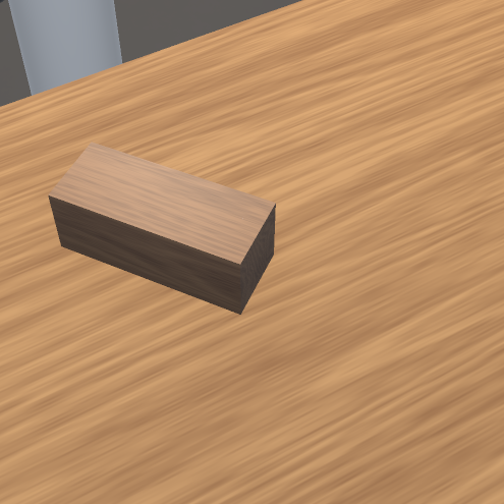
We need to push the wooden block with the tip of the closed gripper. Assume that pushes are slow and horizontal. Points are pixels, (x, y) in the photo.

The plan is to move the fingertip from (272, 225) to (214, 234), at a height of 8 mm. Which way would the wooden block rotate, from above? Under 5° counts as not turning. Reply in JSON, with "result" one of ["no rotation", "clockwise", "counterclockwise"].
{"result": "clockwise"}
